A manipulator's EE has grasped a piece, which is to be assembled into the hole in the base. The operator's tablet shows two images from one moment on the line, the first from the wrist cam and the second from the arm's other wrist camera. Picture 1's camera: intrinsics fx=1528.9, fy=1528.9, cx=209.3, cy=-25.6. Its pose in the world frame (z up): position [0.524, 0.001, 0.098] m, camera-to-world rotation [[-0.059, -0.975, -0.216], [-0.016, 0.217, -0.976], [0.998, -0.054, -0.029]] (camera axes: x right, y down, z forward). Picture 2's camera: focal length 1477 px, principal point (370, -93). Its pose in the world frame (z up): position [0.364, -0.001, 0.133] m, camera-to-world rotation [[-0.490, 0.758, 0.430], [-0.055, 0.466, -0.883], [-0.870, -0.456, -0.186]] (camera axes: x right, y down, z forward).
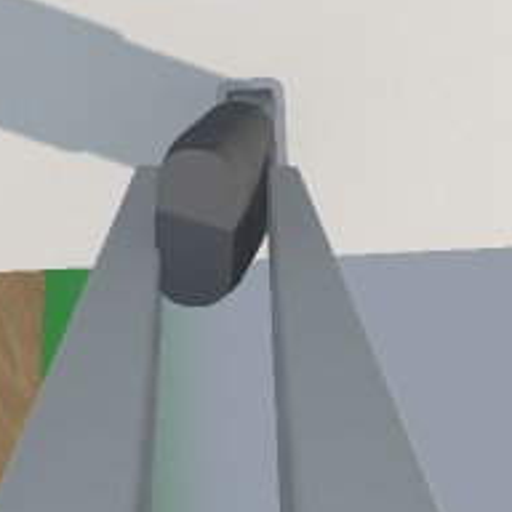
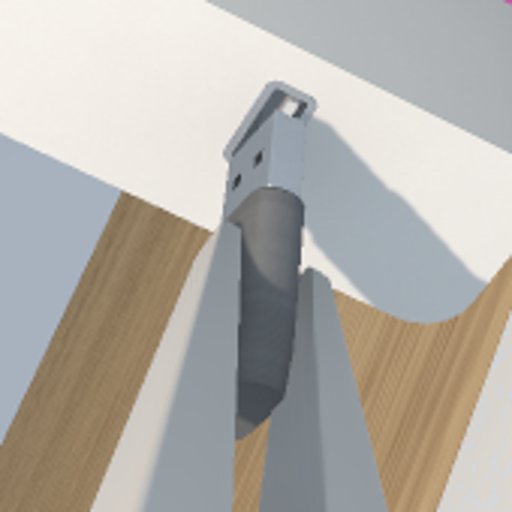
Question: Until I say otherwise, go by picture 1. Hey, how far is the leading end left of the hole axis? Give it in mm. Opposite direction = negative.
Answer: 0.0

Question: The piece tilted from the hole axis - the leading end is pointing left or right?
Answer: right

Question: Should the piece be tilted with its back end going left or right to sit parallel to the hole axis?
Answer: right

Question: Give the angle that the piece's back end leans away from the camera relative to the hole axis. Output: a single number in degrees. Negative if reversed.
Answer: -10
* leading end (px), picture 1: (253, 154)
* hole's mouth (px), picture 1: (252, 145)
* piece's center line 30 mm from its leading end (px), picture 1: (207, 210)
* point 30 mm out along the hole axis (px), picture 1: (256, 259)
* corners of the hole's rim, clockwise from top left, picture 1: (226, 90), (272, 87), (278, 199), (233, 201)
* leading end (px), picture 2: (267, 141)
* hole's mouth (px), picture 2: (269, 129)
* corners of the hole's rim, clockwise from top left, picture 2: (275, 87), (309, 103), (263, 171), (230, 155)
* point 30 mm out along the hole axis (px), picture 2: (237, 296)
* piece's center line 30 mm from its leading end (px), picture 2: (244, 353)
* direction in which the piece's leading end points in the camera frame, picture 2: [0.03, -0.65, 0.76]
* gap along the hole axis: 2.5 mm
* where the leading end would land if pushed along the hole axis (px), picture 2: (269, 129)
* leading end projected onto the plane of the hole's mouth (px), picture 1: (252, 146)

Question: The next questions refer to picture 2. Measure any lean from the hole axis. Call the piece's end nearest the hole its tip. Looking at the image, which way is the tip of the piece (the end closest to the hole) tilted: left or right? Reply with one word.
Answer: left
